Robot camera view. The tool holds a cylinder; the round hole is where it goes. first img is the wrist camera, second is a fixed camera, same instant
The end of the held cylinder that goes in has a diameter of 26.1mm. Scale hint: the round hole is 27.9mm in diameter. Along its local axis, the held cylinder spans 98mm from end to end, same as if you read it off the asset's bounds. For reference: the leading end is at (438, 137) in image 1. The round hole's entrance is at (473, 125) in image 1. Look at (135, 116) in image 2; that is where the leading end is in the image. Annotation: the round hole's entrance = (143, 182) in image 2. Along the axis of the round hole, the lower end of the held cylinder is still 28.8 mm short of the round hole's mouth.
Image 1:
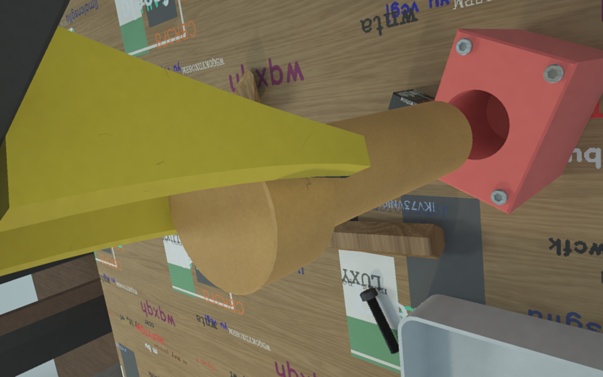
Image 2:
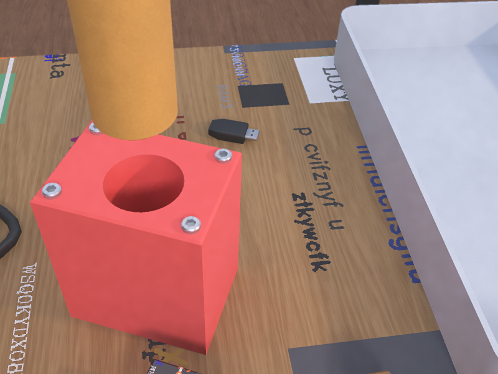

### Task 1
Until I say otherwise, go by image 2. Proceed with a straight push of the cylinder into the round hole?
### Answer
Yes. It's lined up and straight, so guide it straight in.
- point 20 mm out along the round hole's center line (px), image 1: (450, 132)
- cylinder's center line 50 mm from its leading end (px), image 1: (353, 165)
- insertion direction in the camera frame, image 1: [0.68, -0.23, 0.69]
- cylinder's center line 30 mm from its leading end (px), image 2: (123, 30)
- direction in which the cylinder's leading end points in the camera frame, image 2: [-0.03, 0.69, 0.72]
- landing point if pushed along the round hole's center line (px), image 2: (144, 182)
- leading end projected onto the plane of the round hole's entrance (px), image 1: (473, 126)
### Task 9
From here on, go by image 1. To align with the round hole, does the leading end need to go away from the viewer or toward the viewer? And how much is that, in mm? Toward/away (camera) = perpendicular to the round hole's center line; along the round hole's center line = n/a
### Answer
toward, 0.2 mm
